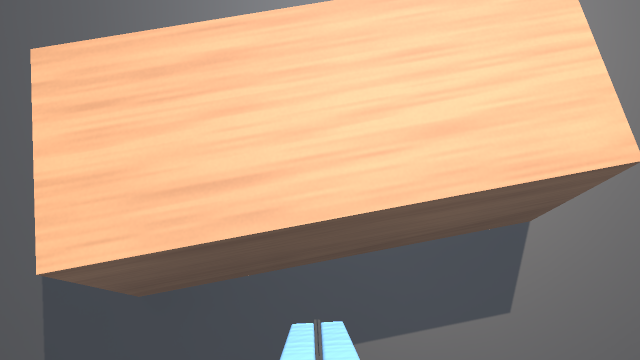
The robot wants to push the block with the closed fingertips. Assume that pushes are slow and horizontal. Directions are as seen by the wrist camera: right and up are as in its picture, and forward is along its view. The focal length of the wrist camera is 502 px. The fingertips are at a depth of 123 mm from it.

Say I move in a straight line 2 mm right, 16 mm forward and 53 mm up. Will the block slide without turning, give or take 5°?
Yes

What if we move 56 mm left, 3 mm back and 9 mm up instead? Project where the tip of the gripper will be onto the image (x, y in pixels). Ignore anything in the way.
[84, 312]

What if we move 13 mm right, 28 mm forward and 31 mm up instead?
[360, 211]

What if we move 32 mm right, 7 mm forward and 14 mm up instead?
[441, 280]
